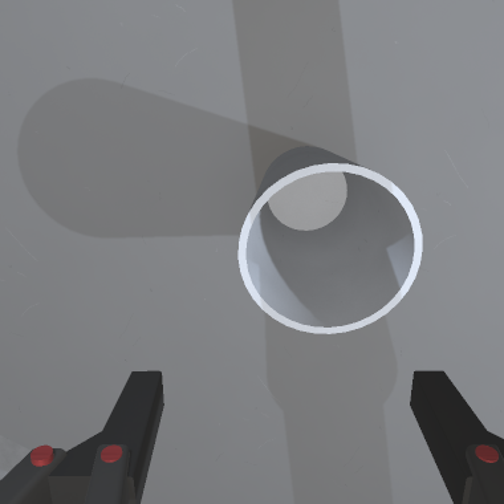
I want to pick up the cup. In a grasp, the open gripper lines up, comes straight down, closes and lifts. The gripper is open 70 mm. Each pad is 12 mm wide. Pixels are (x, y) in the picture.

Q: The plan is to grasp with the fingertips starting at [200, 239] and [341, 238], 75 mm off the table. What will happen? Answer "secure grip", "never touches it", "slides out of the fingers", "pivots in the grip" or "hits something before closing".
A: secure grip
